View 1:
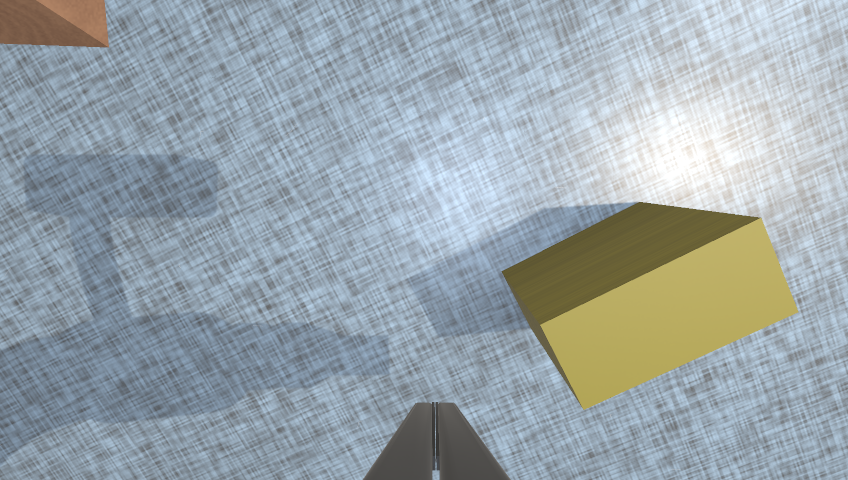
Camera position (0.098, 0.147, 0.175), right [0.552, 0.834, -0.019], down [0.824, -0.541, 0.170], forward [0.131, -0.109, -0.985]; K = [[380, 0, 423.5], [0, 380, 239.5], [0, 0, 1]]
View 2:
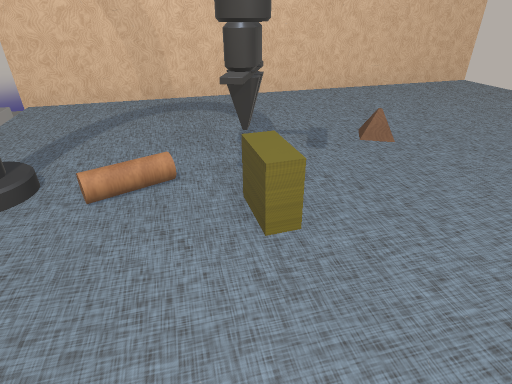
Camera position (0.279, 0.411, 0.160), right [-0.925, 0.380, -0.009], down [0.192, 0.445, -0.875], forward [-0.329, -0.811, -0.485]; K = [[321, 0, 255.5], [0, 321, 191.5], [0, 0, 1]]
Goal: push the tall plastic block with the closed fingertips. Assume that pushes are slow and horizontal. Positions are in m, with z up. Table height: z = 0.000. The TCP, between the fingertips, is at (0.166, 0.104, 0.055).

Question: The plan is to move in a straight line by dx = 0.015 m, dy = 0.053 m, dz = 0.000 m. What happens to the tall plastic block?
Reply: It slides, and turns counterclockwise by about 10° (seen from above).

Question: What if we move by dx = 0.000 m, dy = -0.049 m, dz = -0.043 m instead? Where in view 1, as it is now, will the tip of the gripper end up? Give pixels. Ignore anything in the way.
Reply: (346, 403)
